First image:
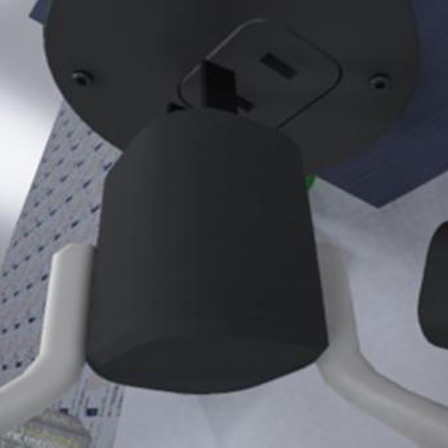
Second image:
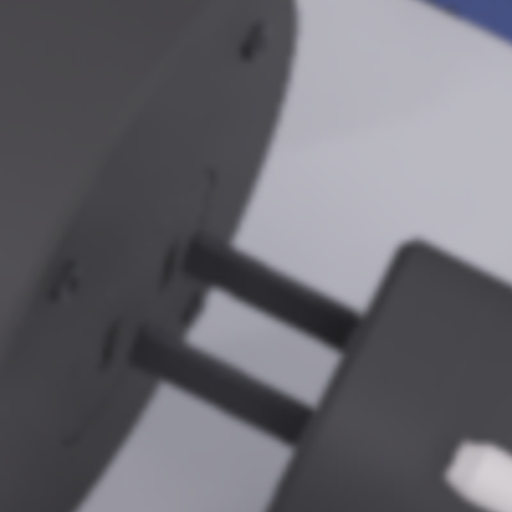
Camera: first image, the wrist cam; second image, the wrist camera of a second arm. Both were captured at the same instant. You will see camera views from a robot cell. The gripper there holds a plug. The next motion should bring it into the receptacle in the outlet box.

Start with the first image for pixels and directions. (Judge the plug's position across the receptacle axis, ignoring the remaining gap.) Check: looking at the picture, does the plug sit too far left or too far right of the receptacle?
Too far left
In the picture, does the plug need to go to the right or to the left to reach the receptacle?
It needs to go to the right.
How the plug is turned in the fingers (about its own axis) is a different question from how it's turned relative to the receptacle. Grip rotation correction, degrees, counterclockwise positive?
+30°
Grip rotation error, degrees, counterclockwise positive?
-30°
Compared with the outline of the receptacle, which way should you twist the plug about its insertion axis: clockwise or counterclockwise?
Twist it clockwise.
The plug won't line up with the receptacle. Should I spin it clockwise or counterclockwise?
Spin it 4° clockwise.
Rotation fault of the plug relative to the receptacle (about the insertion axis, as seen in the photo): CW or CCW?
CCW
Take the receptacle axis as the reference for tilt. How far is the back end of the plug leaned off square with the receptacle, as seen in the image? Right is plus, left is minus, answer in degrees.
8°
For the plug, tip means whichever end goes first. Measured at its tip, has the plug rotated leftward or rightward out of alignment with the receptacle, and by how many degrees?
Leftward, 8°
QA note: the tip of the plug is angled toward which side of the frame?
Left
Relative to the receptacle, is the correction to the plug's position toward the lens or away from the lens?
Away from the lens
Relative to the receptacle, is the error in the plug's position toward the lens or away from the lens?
Toward the lens
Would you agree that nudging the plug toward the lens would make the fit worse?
Yes
